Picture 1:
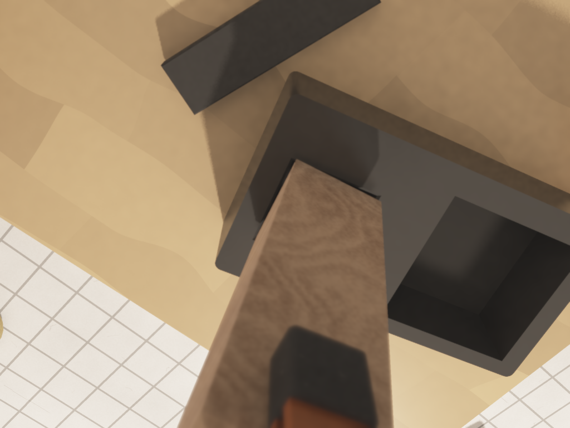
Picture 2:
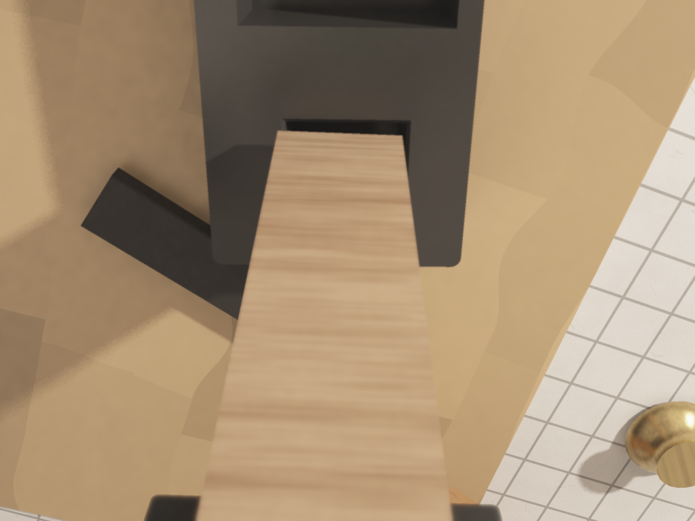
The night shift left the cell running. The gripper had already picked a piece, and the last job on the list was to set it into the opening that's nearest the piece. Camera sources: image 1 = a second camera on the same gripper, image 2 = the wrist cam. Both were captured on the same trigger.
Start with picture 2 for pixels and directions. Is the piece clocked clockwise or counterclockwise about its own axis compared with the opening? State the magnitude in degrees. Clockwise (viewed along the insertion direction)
1 degree clockwise
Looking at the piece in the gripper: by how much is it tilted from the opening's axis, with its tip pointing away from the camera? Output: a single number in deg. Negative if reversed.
-8
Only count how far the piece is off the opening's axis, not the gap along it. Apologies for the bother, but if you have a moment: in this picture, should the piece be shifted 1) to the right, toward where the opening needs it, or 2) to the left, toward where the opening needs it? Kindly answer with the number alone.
1
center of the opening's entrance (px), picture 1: (315, 218)
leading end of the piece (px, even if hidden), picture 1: (317, 217)
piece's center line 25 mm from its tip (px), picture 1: (311, 248)
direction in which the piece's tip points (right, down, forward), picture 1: [0.13, -0.38, 0.92]
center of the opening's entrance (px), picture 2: (345, 180)
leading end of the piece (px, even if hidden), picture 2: (338, 186)
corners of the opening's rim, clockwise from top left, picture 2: (285, 122), (407, 123), (401, 235), (287, 233)
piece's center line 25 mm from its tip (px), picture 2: (336, 234)
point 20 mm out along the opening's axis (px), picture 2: (345, 207)
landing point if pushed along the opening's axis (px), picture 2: (338, 181)
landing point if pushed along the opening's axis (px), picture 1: (317, 213)
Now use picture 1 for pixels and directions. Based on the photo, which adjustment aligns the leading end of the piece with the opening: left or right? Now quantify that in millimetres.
0.8 mm left
